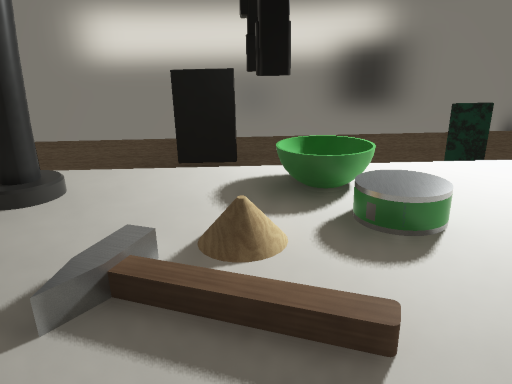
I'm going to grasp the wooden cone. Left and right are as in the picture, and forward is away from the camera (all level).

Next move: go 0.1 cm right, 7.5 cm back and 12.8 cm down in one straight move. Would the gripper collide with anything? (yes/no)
yes
